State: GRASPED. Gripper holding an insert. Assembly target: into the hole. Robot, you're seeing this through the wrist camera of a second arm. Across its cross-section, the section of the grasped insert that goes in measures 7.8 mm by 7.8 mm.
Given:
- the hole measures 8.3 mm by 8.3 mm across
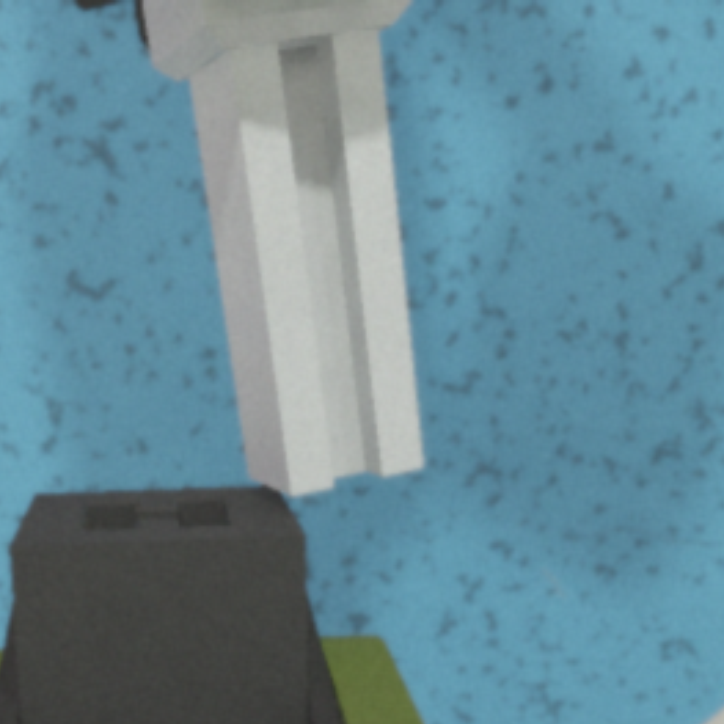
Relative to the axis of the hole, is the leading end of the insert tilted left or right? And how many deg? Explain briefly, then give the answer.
Leading end at (332, 472)
20 mm back along its center line: (285, 101)
If it were straight, that would be at (335, 96)
The difference has a component of 50.4 px left
At about 18.95 px/mm, that's 50.4 / 18.95 = 2.7 mm
Its back end leans asin(2.7 / 20) = 8° that way, so its leading end points right
=> 8 degrees right

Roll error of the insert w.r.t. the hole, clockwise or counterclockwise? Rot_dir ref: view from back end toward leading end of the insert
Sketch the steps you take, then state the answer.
Across its leading end, its midline runs from (269, 486) to (394, 459)
Matched to the hole, that would run from (266, 484) to (399, 461)
So it's rolled about 13° counterclockwise
=> counterclockwise

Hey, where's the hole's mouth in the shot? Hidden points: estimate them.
(156, 512)

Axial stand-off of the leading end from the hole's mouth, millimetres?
1.7 mm

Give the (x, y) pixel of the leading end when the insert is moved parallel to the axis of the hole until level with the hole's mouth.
(332, 502)
